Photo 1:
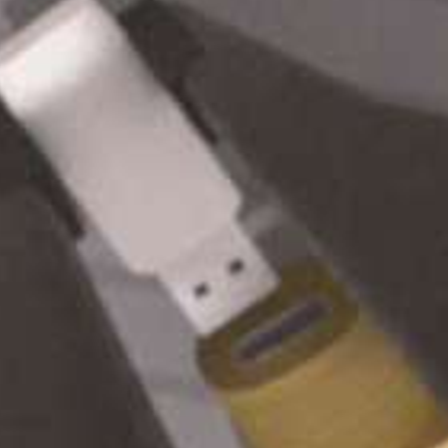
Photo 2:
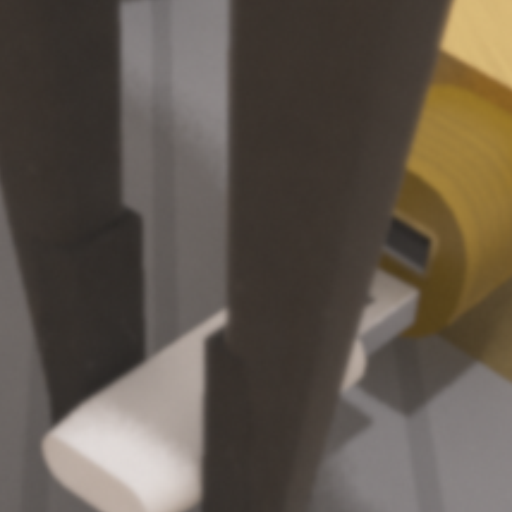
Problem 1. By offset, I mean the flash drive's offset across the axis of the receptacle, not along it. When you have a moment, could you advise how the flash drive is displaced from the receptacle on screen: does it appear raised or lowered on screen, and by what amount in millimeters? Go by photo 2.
Lowered, 4.3 mm
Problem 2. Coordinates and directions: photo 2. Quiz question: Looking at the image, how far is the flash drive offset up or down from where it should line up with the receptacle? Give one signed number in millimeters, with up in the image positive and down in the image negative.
-4.3 mm
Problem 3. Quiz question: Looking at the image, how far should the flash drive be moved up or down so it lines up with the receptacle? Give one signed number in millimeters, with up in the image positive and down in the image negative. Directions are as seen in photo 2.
+4.3 mm
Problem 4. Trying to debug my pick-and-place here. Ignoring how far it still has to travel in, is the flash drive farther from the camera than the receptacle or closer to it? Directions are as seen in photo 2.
Farther
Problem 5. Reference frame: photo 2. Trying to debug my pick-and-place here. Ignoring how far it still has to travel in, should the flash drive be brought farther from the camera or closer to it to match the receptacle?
Closer
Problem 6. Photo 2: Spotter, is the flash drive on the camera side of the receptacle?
No
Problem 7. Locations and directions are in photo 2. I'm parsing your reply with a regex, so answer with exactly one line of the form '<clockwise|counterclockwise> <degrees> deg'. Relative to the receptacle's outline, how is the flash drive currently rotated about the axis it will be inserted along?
counterclockwise 5 deg
